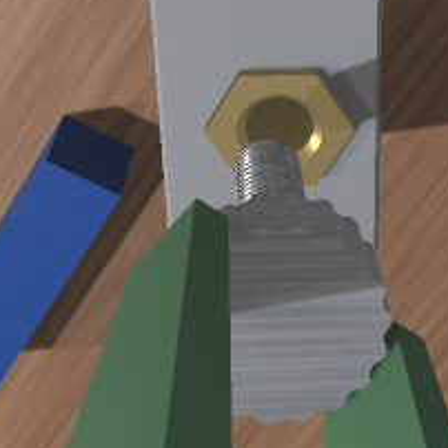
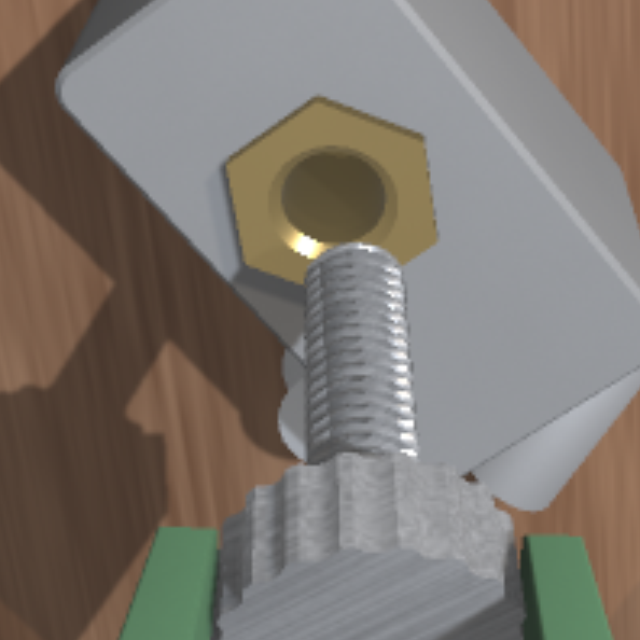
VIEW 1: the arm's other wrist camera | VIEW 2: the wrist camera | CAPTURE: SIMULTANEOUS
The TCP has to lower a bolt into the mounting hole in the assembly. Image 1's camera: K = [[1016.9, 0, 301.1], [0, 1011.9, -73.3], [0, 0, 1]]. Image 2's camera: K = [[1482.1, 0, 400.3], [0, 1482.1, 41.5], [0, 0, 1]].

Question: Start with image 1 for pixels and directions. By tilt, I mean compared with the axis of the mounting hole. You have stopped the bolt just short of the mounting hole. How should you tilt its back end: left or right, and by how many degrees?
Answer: Left, 4°
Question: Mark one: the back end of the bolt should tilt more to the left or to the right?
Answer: left
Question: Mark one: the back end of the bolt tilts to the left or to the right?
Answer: right
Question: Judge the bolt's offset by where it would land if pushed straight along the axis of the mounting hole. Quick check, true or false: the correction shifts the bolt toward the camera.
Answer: False
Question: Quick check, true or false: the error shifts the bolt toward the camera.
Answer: True
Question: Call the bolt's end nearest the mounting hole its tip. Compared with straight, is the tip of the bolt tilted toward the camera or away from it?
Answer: The tip is tilted 11° away from the camera.
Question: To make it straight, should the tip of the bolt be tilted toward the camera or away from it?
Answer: The tip should be tilted 11° toward the camera.
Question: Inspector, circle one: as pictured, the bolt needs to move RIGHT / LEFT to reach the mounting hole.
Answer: Right
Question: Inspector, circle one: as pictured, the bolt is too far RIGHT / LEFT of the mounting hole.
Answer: Left
